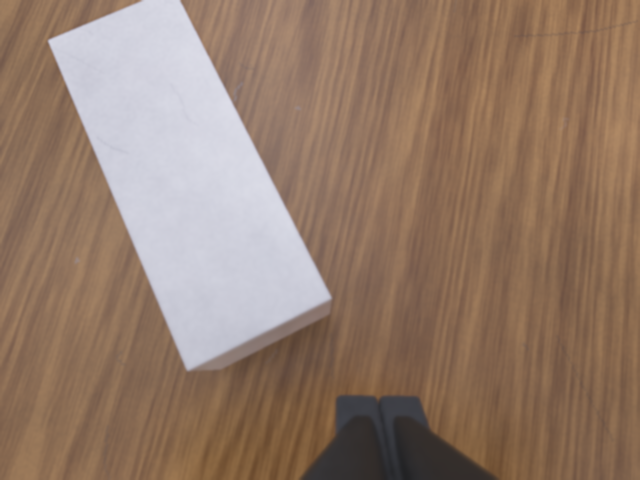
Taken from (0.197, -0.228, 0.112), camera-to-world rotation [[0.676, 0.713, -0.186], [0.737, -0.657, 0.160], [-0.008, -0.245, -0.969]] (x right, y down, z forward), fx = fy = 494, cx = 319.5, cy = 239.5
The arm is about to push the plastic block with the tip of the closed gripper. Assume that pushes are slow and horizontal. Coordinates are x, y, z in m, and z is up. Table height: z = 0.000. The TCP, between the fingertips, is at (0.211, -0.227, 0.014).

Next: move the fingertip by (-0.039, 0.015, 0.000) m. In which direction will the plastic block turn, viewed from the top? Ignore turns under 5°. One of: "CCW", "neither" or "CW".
CCW
